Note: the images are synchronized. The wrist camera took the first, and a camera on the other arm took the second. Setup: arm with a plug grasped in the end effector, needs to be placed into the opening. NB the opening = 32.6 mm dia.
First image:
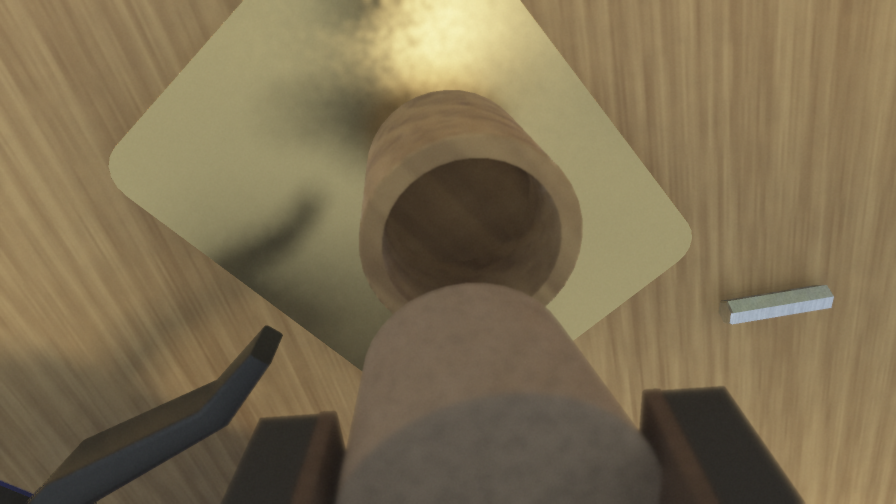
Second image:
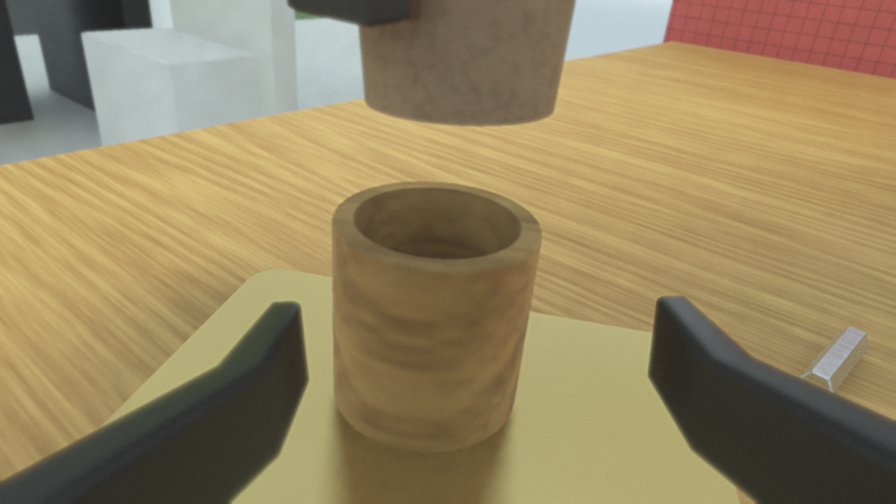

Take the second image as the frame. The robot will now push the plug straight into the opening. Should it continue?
Not yet. Move the plug 2 mm to the left and 9 mm further from the camera. Then slide it straight in.

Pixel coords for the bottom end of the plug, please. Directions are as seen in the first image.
x=468, y=376

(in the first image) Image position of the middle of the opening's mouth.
x=473, y=245

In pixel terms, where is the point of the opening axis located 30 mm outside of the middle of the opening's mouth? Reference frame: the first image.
x=506, y=346

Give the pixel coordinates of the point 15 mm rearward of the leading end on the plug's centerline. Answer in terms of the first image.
x=485, y=454

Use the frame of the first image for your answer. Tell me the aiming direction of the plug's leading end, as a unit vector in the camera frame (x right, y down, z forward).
[-0.10, -0.40, 0.91]

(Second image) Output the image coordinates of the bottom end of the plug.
x=459, y=102

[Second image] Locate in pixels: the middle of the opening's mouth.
x=438, y=219

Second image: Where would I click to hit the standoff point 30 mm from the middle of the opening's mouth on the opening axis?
x=450, y=60

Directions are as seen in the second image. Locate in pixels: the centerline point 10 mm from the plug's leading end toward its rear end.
x=463, y=37

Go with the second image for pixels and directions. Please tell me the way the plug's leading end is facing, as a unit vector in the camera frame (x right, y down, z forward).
[-0.05, 0.90, 0.43]

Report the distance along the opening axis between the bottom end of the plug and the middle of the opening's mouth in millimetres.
25 mm

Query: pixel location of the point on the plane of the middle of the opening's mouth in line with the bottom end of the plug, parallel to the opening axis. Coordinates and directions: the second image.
x=447, y=241

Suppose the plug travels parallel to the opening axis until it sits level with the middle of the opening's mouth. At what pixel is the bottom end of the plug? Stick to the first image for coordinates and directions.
x=450, y=288
